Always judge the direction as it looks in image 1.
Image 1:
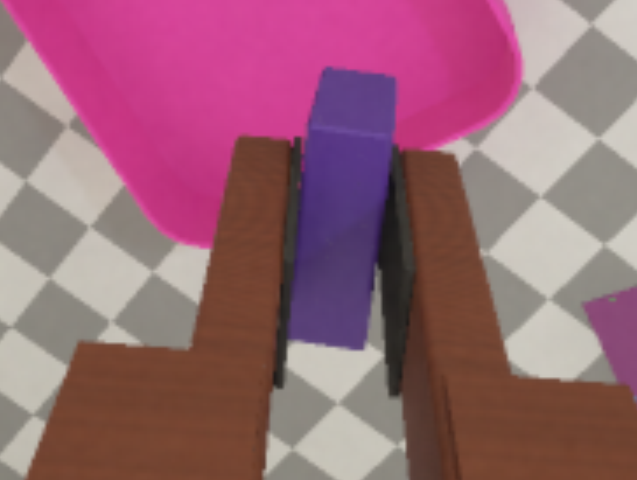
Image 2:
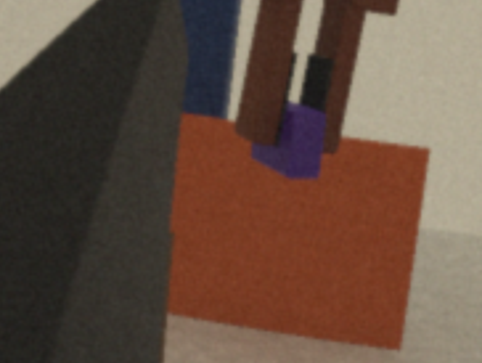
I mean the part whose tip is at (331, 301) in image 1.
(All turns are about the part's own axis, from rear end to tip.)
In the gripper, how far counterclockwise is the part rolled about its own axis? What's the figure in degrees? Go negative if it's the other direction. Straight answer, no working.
-5
